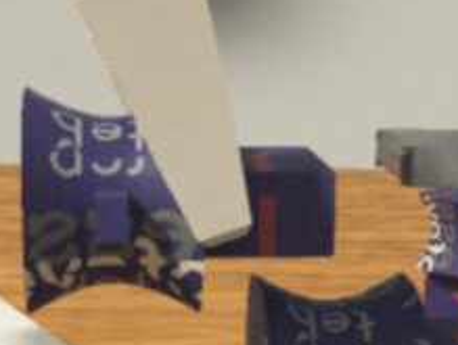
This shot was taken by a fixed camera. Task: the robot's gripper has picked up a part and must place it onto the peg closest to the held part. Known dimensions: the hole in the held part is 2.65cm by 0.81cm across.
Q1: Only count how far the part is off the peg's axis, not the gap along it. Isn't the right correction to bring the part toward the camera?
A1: No
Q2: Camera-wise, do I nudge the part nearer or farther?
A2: farther
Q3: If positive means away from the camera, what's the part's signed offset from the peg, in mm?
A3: -9.9 mm
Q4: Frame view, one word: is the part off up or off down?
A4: down
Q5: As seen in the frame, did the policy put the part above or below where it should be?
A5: Below
